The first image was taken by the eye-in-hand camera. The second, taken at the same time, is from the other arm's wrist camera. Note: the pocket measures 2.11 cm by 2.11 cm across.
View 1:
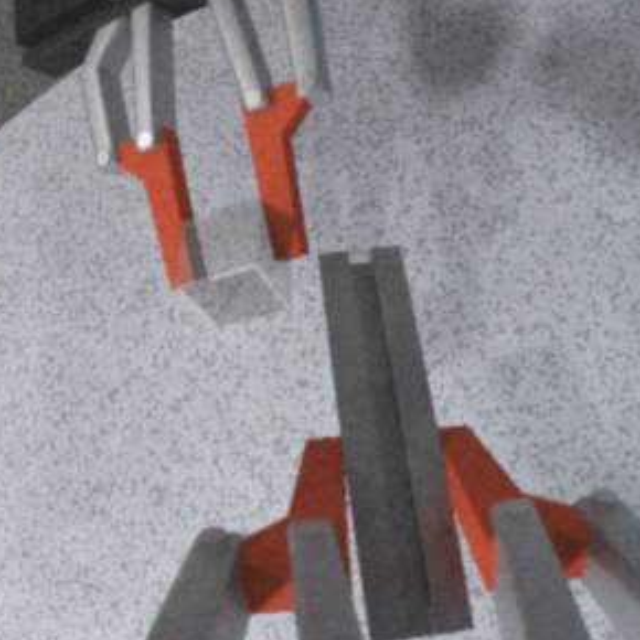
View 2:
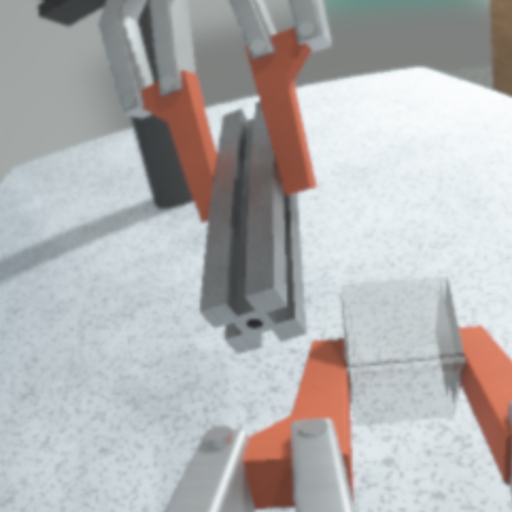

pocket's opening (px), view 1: [235, 299]
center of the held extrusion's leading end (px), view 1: [359, 273]
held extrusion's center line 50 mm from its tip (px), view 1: [389, 459]
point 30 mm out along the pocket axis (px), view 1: [234, 401]
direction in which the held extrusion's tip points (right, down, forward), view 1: [-0.15, -0.92, 0.35]
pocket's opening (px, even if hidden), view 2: [394, 311]
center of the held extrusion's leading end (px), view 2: [254, 323]
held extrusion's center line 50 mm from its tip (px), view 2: [256, 193]
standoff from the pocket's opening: 0.7 mm
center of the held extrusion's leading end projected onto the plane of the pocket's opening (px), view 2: [254, 325]
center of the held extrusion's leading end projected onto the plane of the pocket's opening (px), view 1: [359, 271]
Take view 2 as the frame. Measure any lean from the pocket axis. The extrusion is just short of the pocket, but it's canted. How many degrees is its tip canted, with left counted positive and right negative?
-3°
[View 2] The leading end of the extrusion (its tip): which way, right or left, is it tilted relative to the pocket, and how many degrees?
Right, 3°
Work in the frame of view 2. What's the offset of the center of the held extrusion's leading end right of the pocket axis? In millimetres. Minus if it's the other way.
-34.2
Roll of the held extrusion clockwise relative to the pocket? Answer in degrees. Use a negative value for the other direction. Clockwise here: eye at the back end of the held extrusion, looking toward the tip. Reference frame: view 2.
15
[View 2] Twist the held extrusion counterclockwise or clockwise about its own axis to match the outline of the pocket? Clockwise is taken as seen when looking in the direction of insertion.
counterclockwise
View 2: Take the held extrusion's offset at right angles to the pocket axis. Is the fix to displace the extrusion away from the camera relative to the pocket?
No
